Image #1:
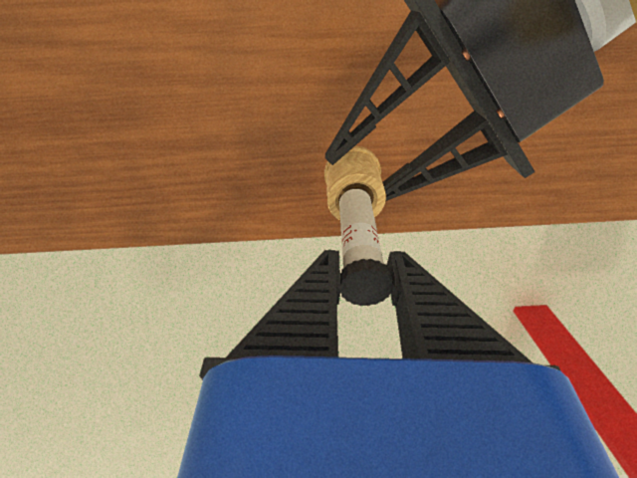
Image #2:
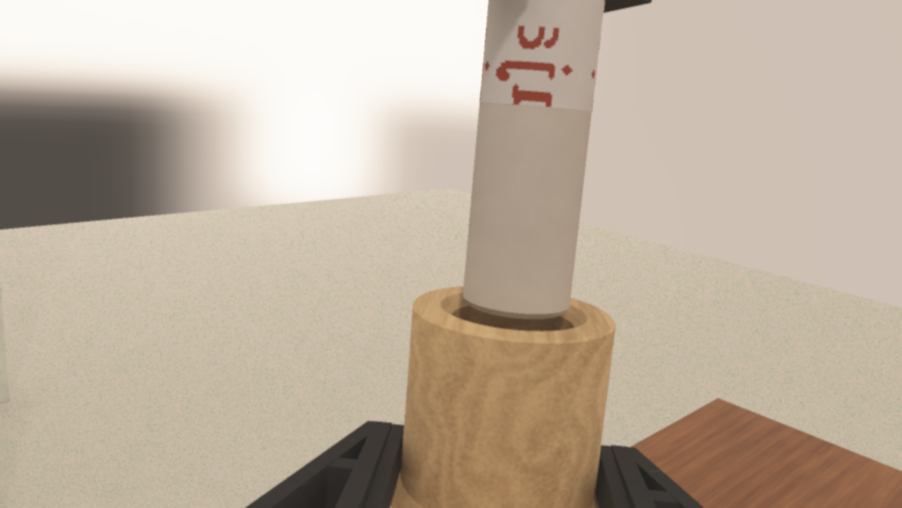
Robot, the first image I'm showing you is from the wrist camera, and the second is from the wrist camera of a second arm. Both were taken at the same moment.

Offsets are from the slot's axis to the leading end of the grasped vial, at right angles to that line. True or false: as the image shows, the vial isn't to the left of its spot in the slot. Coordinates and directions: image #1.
False

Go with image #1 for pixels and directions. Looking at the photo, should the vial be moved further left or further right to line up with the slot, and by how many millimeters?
Further right, 0.8 mm

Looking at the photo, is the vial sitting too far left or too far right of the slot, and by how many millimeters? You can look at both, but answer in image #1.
Too far left, 0.8 mm
